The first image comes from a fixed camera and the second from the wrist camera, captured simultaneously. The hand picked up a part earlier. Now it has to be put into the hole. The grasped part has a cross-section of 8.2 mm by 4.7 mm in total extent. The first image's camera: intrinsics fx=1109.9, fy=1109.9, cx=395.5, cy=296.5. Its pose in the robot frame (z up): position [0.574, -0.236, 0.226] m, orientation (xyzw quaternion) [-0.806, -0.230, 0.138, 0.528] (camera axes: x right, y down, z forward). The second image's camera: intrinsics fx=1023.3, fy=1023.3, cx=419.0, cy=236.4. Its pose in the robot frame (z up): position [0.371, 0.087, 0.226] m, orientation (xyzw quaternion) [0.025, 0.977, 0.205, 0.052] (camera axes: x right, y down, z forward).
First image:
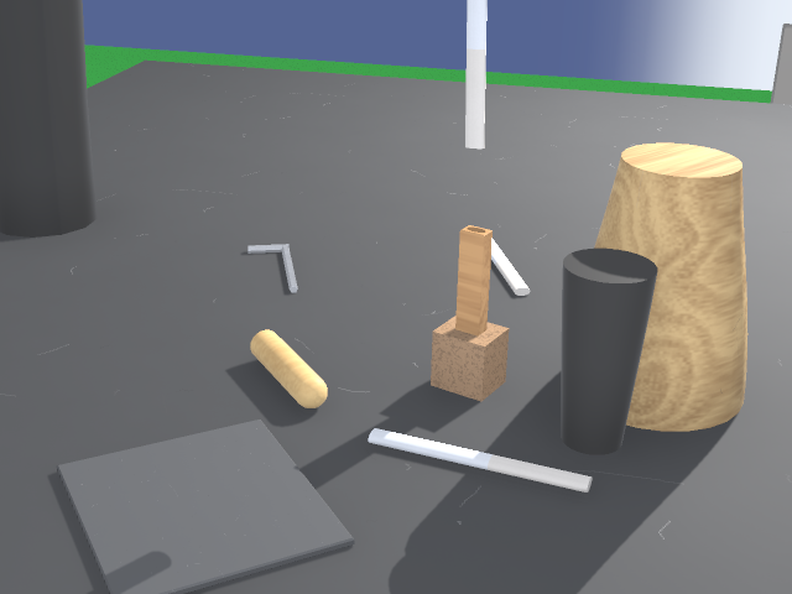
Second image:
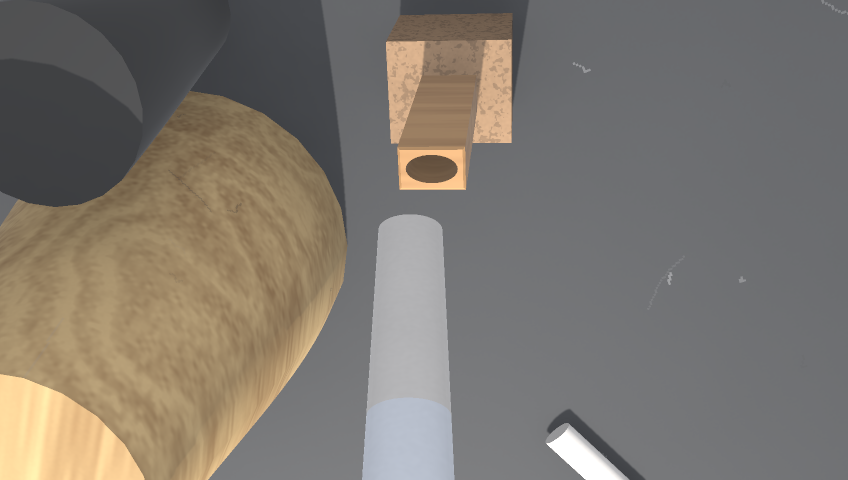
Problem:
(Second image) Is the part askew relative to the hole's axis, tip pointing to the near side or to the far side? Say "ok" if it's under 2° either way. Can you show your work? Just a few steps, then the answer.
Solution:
If it were straight, the part would be seen about 24° from end-on
It's seen about 29° from end-on
Its back end leans 29 - 24 = 5° to the far side, so its tip points to the near side
Answer: Near side
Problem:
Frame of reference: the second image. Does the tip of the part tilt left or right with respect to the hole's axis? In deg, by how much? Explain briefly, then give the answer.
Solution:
Tip at (410, 230)
30 mm back along its center line: (409, 370)
If it were straight, that would be at (381, 347)
The difference has a component of 32.9 px right
At about 9.75 px/mm, that's 32.9 / 9.75 = 3.4 mm
Its back end leans asin(3.4 / 30) = 7° that way, so its tip points left
Answer: Left, 7°
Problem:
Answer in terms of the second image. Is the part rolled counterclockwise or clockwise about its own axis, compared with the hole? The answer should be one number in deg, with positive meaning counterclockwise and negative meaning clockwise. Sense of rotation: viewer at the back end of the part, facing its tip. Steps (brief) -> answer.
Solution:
Across its tip, its midline runs from (378, 229) to (441, 230)
Matched to the hole, that would run from (379, 231) to (441, 229)
So it's rolled about 3° clockwise
Answer: -3
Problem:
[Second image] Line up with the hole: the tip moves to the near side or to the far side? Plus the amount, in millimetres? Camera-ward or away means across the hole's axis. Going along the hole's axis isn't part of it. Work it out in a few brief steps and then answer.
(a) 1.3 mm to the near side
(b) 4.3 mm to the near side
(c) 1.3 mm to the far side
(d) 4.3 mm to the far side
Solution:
The second image: tip at (410, 230), hole at (431, 169)
The first image: tip at (474, 147), hole at (476, 229)
Let g be the gap along the axis, d the offset away from the second image's camera, and s the offset to the right in the second image
s ≈ -0.9 mm
In the second image it looks 8.3 mm out along the axis: 0.35 g + 0.94 d + 0.01 s = 8.3
In the first image it looks 31.8 mm out along the axis: 0.94 g + 0.25 d + 0.24 s = 31.8
Solving: g = 35.2 mm, d = -4.3 mm
Answer: d
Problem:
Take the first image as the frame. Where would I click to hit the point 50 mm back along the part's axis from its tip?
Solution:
(476, 14)
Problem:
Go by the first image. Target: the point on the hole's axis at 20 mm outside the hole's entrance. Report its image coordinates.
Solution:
(478, 182)
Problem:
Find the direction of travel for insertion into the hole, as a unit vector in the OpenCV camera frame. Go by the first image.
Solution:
[-0.02, 0.91, 0.40]
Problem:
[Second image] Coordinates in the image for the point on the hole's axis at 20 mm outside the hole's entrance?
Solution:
(420, 216)
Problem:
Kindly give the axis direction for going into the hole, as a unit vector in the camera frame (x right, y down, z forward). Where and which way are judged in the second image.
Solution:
[0.09, -0.40, 0.91]
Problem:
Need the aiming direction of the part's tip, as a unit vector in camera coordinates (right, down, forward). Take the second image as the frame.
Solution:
[0.00, -0.49, 0.87]
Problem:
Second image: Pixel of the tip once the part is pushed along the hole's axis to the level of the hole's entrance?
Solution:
(432, 142)
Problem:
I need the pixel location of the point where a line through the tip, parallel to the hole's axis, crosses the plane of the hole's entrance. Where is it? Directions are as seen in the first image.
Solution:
(470, 232)
